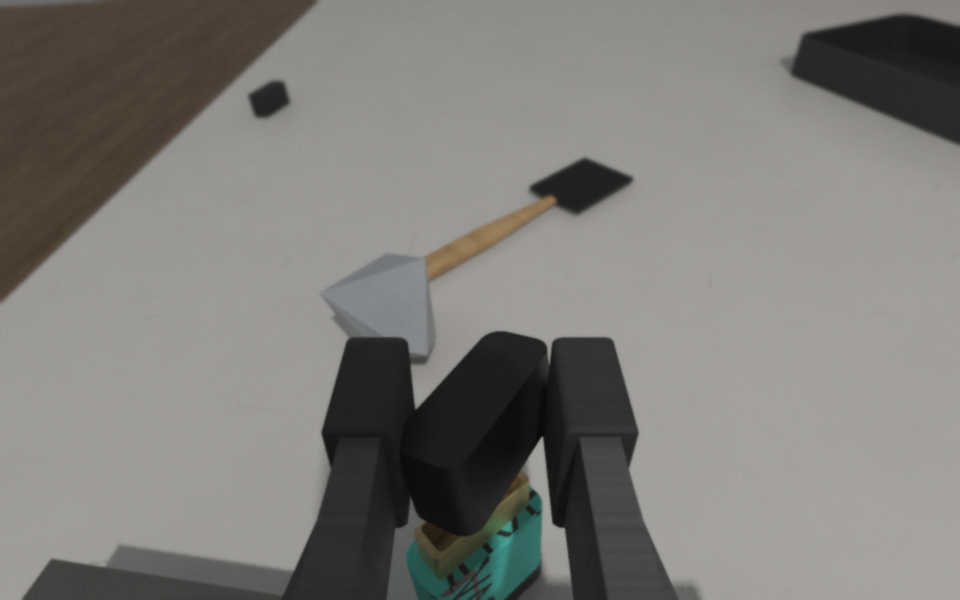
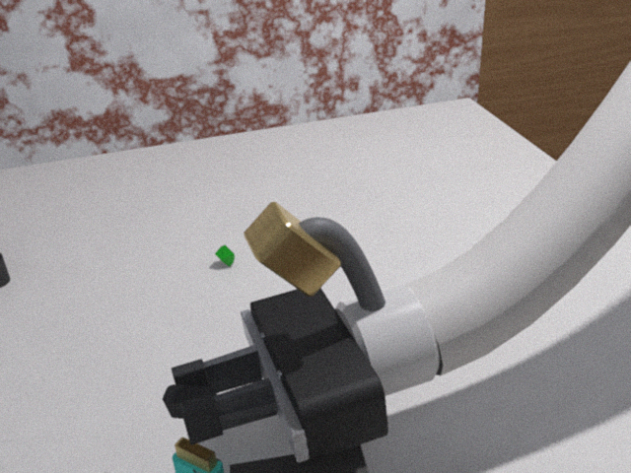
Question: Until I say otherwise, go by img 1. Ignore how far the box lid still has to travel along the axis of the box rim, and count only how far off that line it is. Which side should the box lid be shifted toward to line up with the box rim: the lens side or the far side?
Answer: the far side
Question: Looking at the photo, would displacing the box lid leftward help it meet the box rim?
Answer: Yes
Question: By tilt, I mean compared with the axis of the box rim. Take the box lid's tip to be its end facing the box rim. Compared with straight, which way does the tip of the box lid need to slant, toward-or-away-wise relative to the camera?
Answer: Away from the camera
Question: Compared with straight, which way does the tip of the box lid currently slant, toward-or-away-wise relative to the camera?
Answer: Toward the camera
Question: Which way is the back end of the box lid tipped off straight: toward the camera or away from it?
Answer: The back end is tipped away from the camera.
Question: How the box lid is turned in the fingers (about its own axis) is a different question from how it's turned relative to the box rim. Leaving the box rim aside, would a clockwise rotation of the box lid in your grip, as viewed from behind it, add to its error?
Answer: Yes
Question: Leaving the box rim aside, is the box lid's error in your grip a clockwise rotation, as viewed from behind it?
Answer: Yes
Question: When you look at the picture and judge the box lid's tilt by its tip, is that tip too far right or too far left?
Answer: The tip is too far right.
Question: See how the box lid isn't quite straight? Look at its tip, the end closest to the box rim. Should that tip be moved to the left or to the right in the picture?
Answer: Left
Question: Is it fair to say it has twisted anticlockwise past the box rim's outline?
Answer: Yes
